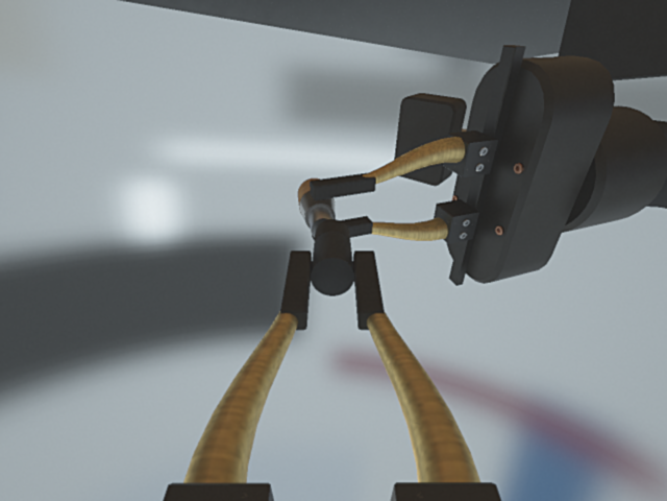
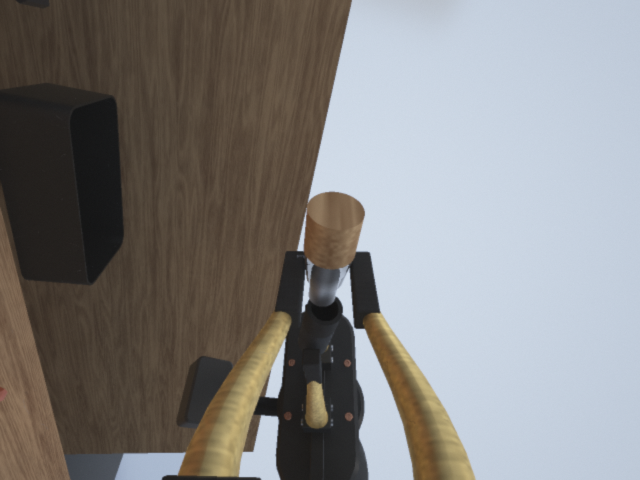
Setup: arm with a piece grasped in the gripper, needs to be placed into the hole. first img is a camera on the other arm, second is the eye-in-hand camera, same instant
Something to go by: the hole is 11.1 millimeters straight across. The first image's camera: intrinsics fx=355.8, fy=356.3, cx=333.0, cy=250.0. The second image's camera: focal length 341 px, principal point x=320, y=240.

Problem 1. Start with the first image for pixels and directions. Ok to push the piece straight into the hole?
No. Tilt the piece's tail end 7.6° to the right and 3.0° away from the viewer, pivoting on its leading end. Move the piece 4.0 mm to the right and 1.6 mm away from the viewer. Then slide it straight in.
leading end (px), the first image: x=323, y=229
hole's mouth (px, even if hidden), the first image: x=332, y=235
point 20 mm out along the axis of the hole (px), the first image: x=332, y=219
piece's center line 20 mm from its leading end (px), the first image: x=318, y=211
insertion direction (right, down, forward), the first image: [0.00, 0.42, -0.91]
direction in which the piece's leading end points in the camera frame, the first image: [0.13, 0.47, -0.87]
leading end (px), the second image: x=321, y=295
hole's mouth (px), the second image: x=325, y=308
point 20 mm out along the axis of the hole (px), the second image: x=334, y=282
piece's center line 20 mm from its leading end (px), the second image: x=327, y=262
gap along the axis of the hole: 2.5 mm
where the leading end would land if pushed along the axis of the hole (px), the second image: x=320, y=298
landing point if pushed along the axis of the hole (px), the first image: x=323, y=231
